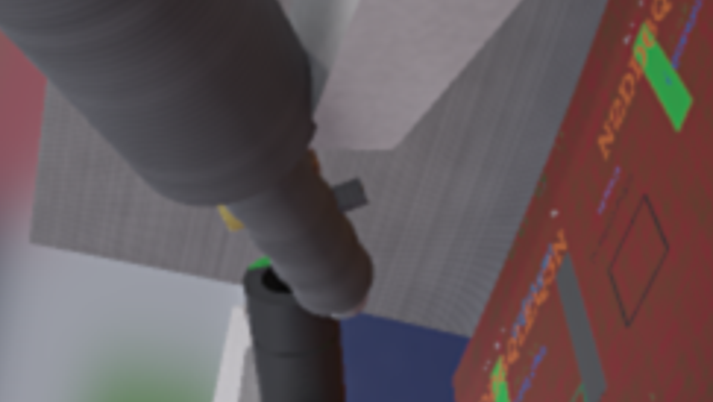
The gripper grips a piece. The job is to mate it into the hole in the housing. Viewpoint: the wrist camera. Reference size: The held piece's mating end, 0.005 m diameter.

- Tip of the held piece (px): (344, 294)
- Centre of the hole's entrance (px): (289, 277)
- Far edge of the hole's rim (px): (287, 261)
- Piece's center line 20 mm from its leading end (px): (283, 203)
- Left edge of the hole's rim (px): (260, 279)
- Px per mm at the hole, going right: 10.1
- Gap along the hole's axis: 2 mm
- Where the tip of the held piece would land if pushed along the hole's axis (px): (346, 308)
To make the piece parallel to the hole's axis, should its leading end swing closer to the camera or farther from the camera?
Closer
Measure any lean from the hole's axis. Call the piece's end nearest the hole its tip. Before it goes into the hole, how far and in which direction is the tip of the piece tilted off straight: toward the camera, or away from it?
31° away from the camera
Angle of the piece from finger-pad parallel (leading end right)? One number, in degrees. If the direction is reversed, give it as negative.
28
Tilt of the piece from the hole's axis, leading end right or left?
Right
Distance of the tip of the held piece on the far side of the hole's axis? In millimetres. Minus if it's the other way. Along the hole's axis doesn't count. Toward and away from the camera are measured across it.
-6
